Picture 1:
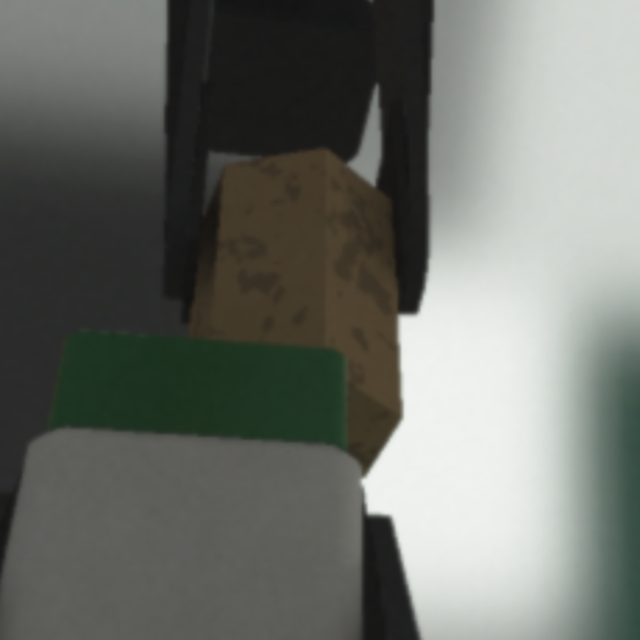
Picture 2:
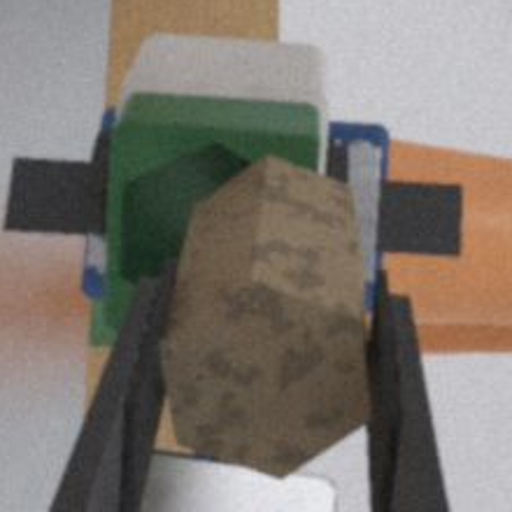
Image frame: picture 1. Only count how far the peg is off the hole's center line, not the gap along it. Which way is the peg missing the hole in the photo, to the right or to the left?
It's missing it to the right.

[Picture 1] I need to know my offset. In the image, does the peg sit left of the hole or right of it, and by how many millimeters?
Right of it, 10.7 mm

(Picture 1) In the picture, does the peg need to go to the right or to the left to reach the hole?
It needs to go to the left.

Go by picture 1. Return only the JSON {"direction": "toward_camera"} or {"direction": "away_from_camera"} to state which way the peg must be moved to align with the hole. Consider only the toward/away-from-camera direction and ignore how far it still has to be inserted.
{"direction": "toward_camera"}

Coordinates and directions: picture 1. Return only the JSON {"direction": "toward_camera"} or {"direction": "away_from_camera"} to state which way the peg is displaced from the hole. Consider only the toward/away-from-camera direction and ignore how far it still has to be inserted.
{"direction": "away_from_camera"}
